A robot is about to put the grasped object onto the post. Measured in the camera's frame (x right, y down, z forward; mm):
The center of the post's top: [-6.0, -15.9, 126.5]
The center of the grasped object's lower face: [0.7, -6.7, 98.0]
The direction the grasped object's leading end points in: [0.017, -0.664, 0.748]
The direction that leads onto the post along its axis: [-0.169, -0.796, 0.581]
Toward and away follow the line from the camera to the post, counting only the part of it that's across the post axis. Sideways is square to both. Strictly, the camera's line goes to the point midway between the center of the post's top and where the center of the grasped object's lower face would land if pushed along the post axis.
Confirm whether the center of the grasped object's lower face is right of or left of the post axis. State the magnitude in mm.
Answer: Right, 5 mm
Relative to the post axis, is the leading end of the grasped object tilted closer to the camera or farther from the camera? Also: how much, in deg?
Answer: Farther, 14°
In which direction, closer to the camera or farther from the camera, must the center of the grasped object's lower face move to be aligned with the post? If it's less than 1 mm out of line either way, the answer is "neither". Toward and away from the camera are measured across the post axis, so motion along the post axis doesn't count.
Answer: Farther
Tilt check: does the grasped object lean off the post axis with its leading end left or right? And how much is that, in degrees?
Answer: Right, 9°
